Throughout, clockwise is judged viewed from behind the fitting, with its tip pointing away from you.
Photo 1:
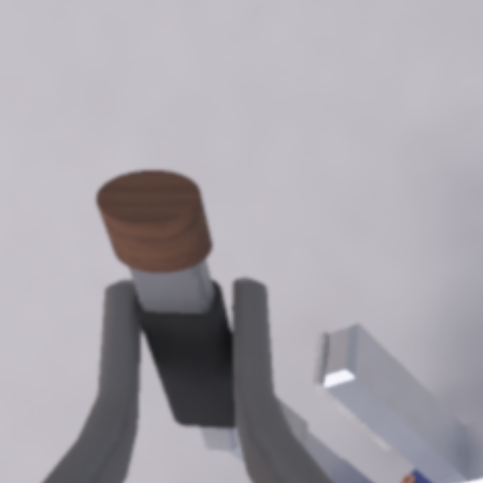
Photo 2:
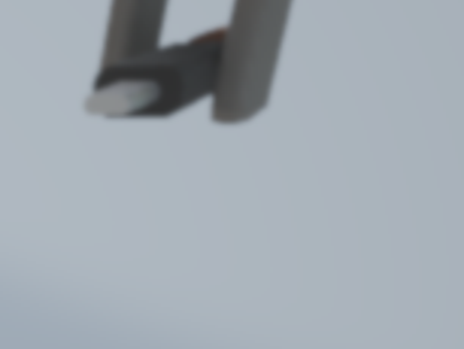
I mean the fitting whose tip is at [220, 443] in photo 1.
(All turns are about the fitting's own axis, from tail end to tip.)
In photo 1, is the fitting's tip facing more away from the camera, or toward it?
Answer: Away

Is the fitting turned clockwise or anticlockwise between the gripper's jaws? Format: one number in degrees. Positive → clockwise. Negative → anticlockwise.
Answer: 10
